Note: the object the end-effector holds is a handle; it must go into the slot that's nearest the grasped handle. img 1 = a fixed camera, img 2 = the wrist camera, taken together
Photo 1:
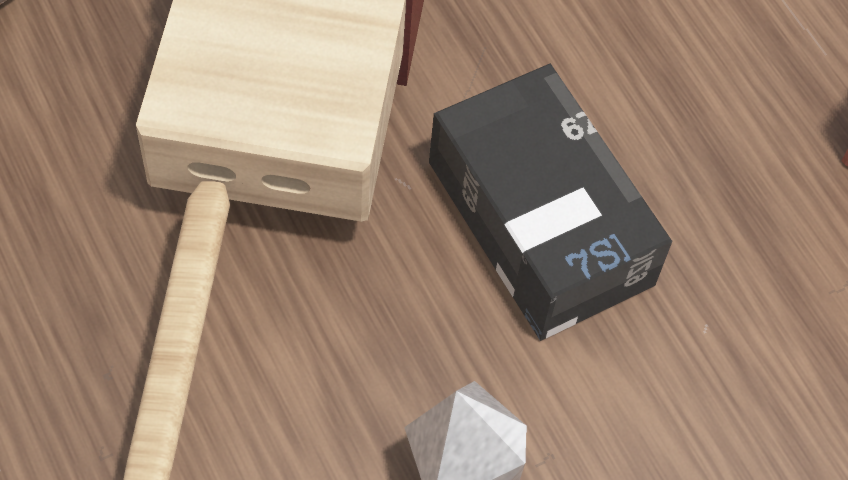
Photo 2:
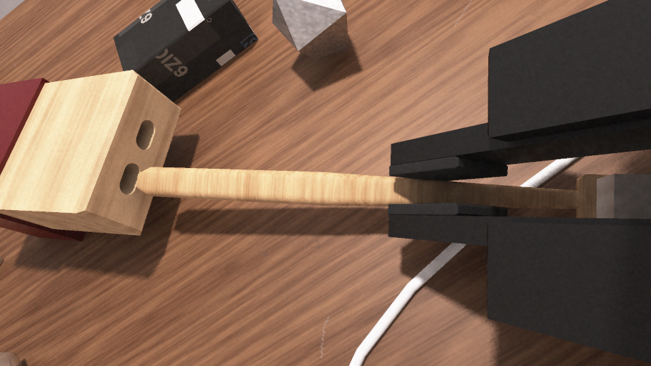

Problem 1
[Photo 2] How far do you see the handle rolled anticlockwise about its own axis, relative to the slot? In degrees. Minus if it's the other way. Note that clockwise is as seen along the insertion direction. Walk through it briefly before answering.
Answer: Across its leading end, its midline runs from (139, 189) to (141, 172)
Matched to the slot, that would run from (137, 189) to (143, 173)
So it's rolled about 16° anticlockwise
Answer: 16
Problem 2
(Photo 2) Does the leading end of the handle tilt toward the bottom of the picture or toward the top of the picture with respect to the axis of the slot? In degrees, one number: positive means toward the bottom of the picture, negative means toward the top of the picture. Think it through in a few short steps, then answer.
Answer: Leading end at (140, 181)
50 mm back along its center line: (291, 187)
If it were straight, that would be at (282, 181)
The difference has a component of 6.4 px toward the bottom of the picture
At about 3.78 px/mm, that's 6.4 / 3.78 = 1.7 mm
Its tail end leans asin(1.7 / 50) = 2° that way, so its leading end points toward the top of the picture
Answer: -2
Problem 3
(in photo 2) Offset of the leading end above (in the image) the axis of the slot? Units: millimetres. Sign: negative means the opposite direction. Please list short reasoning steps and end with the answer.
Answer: Leading end at (140, 181), slot at (130, 178)
Gap along the axis ≈ 1.4 mm
Pushed straight in, it lands at (137, 181)
Its miss has a component of 2.2 px toward the bottom of the picture
Scale that way ≈ 3.26 px/mm
Offset = 2.2 / 3.26 = 0.7 mm
Answer: -0.7
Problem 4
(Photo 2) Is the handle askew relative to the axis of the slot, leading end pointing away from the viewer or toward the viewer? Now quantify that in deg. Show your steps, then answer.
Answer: Leading end at (140, 181)
50 mm back along its center line: (291, 187)
If it were straight, that would be at (282, 181)
The difference has a component of 10.1 px away from the viewer
At about 1.83 px/mm, that's 10.1 / 1.83 = 5.5 mm
Its tail end leans asin(5.5 / 50) = 6° that way, so its leading end points toward the viewer
Answer: Toward, 6°
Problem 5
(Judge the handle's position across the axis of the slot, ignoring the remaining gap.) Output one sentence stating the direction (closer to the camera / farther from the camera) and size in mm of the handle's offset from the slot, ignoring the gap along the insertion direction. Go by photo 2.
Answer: The handle is 2.5 mm farther from the camera.
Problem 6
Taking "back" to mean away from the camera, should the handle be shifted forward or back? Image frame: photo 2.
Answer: forward
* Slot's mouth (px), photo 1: (211, 171)
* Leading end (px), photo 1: (212, 184)
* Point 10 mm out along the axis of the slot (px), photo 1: (200, 214)
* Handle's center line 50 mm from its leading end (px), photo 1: (159, 421)
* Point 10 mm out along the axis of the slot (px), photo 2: (154, 178)
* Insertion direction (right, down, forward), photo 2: [-0.92, -0.01, 0.39]
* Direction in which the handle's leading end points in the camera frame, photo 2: [-0.96, -0.04, 0.29]
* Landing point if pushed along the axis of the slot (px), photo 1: (214, 178)
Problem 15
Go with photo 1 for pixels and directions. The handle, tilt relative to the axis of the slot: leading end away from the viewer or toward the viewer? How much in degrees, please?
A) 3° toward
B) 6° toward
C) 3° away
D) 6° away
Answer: B
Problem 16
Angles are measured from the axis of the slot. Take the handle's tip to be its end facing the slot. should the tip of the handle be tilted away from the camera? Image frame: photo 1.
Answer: yes
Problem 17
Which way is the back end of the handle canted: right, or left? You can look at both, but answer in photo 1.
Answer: It's canted right.
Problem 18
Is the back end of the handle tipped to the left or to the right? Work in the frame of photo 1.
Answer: right
